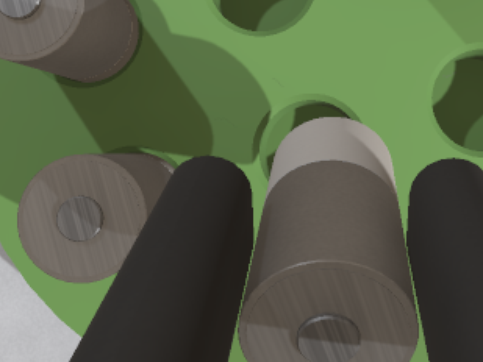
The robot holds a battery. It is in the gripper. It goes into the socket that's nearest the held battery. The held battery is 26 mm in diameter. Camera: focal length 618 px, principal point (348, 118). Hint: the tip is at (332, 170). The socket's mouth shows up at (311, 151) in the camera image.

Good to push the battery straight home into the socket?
Not yet. Tilt the battery's rear end 26.6 degrees toward the top of the picture, pivoting on its tip. Shift the battery 5.6 mm to the left and 4.2 mm toward the top of the picture. Then push it straight in.
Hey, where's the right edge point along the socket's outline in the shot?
(363, 151)
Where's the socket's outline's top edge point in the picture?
(311, 99)
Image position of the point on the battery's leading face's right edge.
(392, 171)
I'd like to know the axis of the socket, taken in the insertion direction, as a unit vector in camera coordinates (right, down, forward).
[-0.02, 0.06, 1.00]
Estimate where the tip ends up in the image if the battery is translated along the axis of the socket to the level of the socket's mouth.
(333, 168)
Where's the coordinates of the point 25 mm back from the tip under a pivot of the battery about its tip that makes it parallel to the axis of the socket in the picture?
(332, 174)
